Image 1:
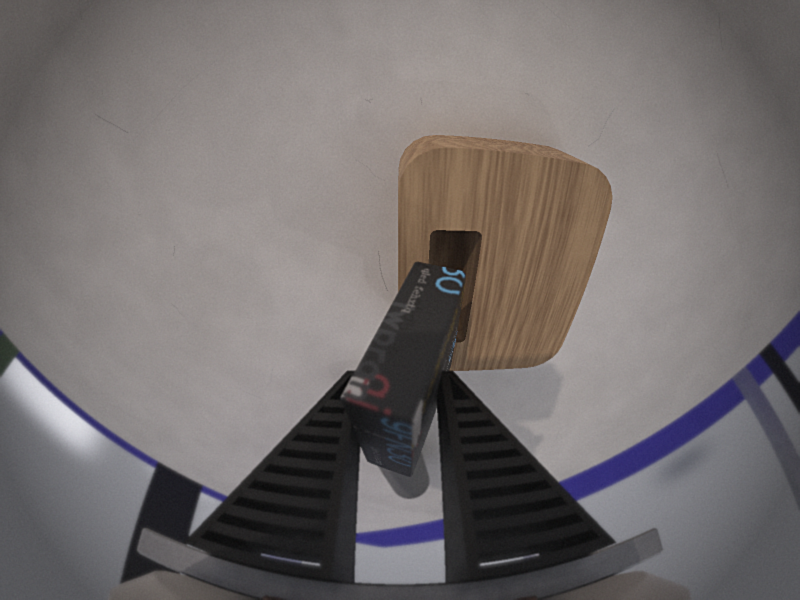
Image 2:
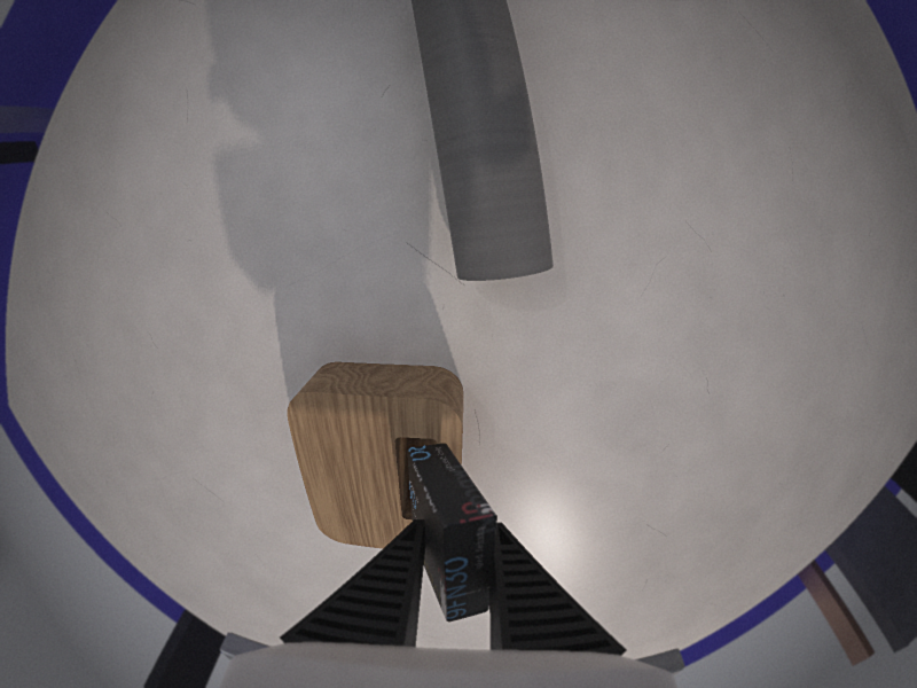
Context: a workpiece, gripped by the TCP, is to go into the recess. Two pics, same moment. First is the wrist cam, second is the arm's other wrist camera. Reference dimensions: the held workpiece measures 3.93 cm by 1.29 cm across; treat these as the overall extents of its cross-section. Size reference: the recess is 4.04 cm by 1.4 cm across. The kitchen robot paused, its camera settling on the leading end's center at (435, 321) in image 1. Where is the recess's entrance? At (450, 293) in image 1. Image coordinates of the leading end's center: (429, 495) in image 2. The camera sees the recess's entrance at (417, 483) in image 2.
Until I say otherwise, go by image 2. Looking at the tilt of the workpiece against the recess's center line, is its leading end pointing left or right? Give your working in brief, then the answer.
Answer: Leading end at (429, 495)
30 mm back along its center line: (459, 556)
If it were straight, that would be at (419, 568)
The difference has a component of 36.7 px right
At about 3.74 px/mm, that's 36.7 / 3.74 = 9.8 mm
Its back end leans asin(9.8 / 30) = 19° that way, so its leading end points left
So: left

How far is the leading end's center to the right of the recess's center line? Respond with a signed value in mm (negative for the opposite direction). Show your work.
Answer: Leading end at (429, 495), recess at (417, 483)
Gap along the axis ≈ 9.2 mm
Pushed straight in, it lands at (431, 478)
Its miss has a component of 12.9 px right
Scale that way ≈ 2.82 px/mm
Offset = 12.9 / 2.82 = 4.6 mm
So: 4.6

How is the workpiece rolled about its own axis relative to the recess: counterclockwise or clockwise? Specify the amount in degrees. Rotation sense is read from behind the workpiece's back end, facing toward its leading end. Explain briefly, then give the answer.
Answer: Across its leading end, its midline runs from (410, 498) to (447, 492)
Matched to the recess, that would run from (410, 498) to (447, 492)
So it's rolled about 0°
So: 0°

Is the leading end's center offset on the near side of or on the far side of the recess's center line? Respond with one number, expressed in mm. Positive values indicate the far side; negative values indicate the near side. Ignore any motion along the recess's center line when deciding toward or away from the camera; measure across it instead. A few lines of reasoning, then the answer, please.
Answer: Image 2: leading end at (429, 495), recess at (417, 483)
Image 1: leading end at (435, 321), recess at (450, 293)
Let g be the gap along the axis, d the offset away from image 2's camera, and s the offset to the right in image 2
s ≈ 4.6 mm
In image 2 it looks 3.5 mm out along the axis: 0.68 g + 0.73 d - 0.02 s = 3.5
In image 1 it looks 6.7 mm out along the axis: 0.6 g - 0.73 d - 0.32 s = 6.7
Solving: g = 9.2 mm, d = -3.6 mm
So: -3.6

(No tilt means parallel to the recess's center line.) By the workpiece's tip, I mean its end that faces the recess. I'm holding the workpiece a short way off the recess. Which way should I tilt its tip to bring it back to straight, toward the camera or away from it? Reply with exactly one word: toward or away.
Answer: toward

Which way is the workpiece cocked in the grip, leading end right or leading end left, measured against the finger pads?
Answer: left

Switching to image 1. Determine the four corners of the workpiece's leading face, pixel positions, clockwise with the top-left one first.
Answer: (413, 260), (467, 271), (450, 366), (412, 356)

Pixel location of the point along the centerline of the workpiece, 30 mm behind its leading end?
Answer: (396, 417)

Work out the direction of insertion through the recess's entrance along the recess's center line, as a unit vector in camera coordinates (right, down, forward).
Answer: [0.00, -0.60, 0.80]

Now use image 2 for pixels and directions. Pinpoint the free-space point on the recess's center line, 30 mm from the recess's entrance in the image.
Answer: (406, 548)

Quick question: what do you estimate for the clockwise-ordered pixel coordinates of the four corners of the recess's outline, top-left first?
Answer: (394, 436), (437, 439), (437, 521), (402, 519)

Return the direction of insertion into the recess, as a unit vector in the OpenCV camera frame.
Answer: [0.03, -0.34, 0.94]

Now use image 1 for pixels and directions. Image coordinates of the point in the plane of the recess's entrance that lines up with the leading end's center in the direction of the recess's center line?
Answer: (432, 301)

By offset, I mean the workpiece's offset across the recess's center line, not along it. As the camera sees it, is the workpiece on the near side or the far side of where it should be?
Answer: the far side

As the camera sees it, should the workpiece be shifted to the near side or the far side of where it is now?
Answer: the near side
